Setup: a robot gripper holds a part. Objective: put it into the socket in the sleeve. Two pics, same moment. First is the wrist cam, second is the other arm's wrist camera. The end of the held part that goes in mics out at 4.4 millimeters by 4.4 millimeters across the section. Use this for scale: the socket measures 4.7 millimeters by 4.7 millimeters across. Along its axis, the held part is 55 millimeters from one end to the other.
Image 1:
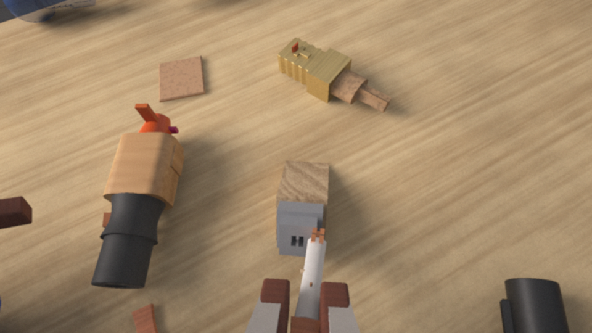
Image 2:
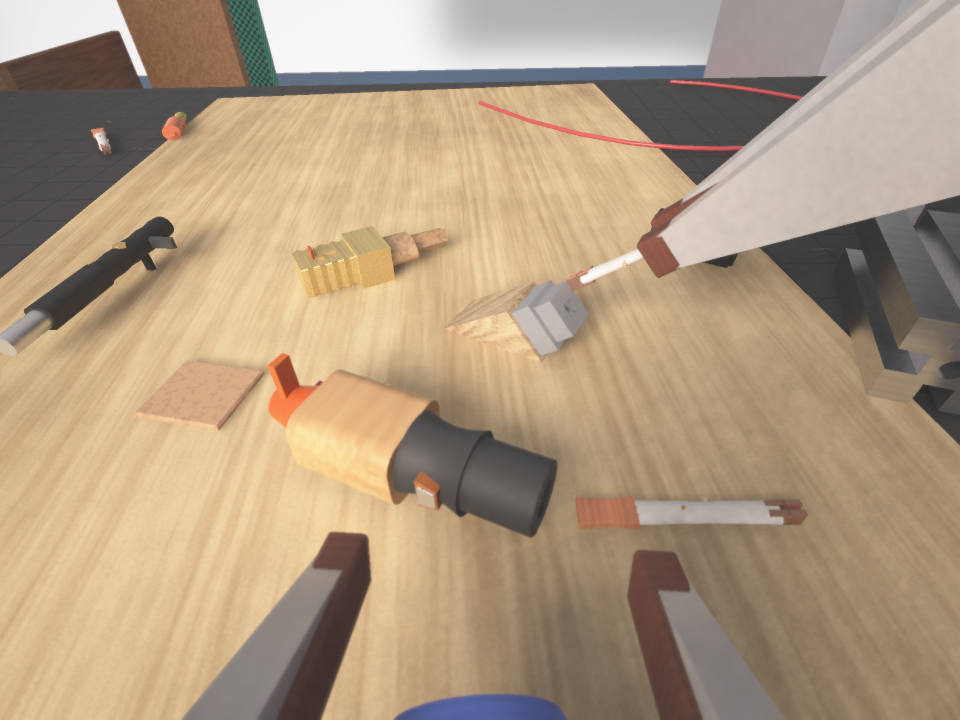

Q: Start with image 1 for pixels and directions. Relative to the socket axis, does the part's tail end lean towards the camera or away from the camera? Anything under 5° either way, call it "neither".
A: neither
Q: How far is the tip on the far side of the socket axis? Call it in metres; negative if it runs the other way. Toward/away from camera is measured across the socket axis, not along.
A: -0.0055
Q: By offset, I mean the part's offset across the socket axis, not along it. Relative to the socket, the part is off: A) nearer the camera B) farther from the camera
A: A
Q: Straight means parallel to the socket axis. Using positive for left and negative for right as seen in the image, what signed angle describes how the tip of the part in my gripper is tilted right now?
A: -2°
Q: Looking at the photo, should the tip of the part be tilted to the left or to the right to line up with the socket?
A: To the left.
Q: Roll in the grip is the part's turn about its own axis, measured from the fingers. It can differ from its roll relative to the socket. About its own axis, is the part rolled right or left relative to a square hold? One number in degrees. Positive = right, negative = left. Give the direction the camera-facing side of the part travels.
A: 2
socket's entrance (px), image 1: (297, 241)
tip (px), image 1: (318, 232)
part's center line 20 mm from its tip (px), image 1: (313, 268)
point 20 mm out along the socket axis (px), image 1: (291, 278)
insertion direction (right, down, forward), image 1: [0.10, -0.38, 0.92]
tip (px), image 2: (572, 283)
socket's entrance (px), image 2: (570, 307)
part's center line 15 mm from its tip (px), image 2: (608, 267)
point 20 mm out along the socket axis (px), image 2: (622, 286)
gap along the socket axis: 0.0004 m
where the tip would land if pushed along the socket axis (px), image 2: (571, 283)
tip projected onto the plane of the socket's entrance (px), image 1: (318, 231)
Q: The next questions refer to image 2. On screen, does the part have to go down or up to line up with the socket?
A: Down
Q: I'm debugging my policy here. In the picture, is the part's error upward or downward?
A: Upward
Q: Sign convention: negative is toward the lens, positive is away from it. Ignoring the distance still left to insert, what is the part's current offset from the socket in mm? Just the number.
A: 5.9
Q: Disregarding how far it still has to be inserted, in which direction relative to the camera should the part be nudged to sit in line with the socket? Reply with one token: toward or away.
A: toward
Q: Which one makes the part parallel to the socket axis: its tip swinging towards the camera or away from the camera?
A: towards
